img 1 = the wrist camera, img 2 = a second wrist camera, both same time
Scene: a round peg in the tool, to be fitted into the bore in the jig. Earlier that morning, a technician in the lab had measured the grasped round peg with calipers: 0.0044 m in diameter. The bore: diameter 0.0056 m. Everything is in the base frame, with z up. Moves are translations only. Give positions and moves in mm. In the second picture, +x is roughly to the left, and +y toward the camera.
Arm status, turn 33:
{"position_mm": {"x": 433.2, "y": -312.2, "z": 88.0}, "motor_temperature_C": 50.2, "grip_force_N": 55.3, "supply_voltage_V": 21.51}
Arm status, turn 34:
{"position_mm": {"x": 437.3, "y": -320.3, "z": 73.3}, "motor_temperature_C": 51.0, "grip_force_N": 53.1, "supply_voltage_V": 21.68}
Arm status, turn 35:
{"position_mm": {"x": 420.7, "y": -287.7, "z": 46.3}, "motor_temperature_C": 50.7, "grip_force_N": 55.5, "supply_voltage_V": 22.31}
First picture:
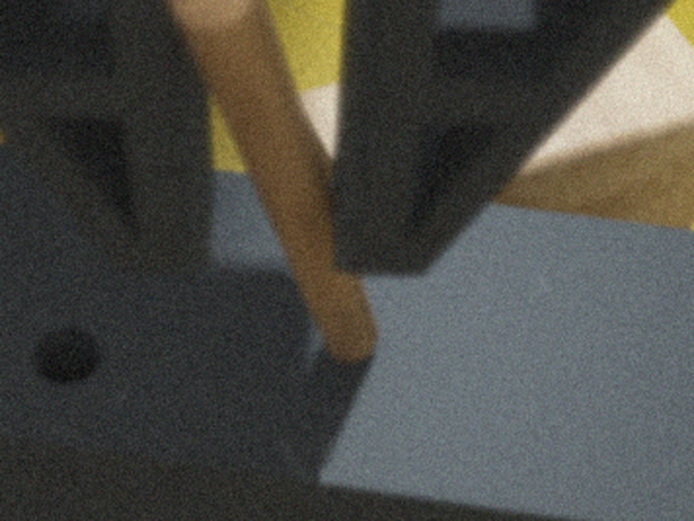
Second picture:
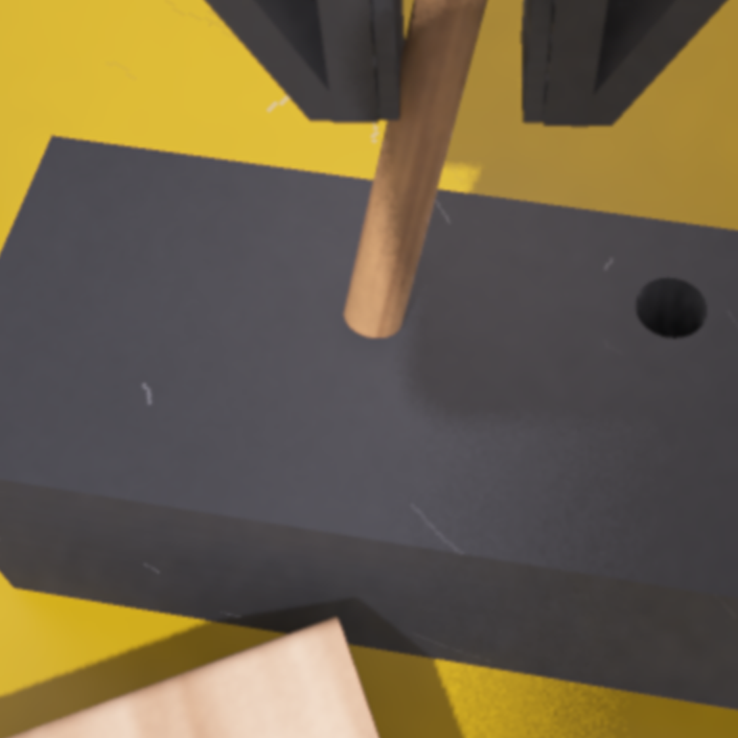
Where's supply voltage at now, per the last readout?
22.31 V

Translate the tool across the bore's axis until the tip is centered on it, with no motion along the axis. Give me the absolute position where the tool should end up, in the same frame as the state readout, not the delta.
{"x": 398.4, "y": -292.9, "z": 46.3}
